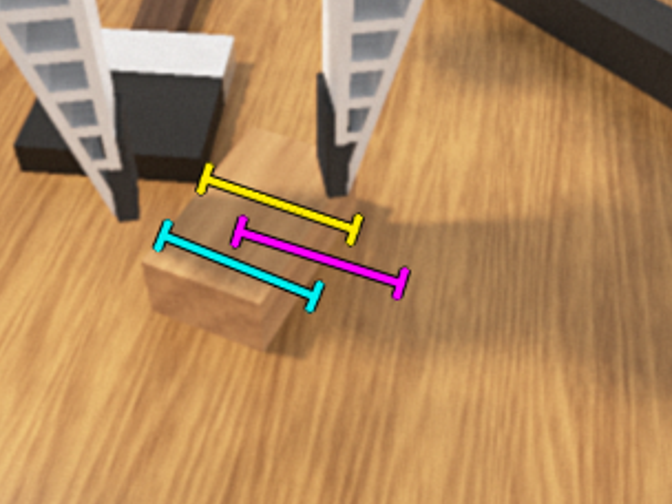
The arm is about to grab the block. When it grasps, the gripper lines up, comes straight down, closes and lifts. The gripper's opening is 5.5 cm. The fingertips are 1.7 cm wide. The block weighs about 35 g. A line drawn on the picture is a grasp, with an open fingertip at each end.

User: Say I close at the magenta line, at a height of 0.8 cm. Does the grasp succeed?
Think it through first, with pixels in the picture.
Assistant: Open fingertips: (239, 231) and (400, 283)
Way in: a finger hits the block at (247, 180).
Answer: No
